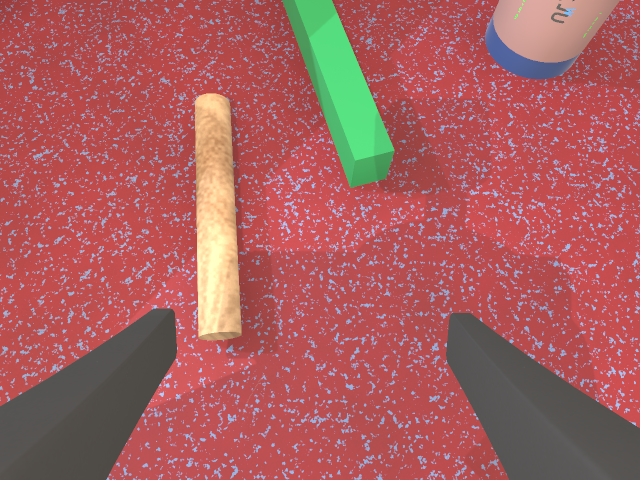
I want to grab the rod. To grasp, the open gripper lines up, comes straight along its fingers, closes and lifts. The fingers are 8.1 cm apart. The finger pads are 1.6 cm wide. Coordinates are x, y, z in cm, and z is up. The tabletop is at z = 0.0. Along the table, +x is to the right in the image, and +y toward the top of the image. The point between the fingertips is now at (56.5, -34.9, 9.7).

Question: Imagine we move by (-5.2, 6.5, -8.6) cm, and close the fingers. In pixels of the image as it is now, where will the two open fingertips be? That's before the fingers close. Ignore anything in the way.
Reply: (136, 235) and (291, 238)

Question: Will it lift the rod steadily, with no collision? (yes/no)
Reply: yes
